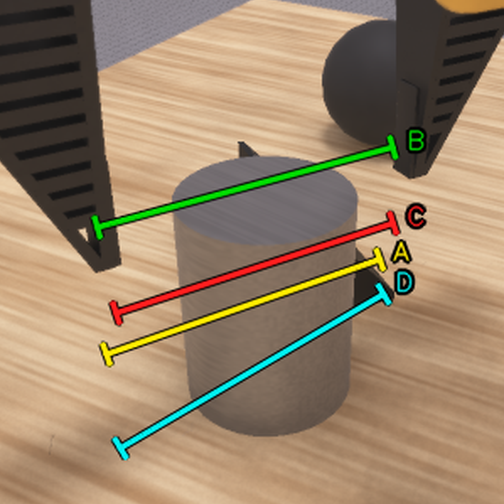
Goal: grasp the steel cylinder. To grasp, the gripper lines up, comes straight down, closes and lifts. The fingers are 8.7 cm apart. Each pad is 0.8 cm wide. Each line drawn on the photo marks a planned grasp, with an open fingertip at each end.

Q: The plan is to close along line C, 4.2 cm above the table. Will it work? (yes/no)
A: yes
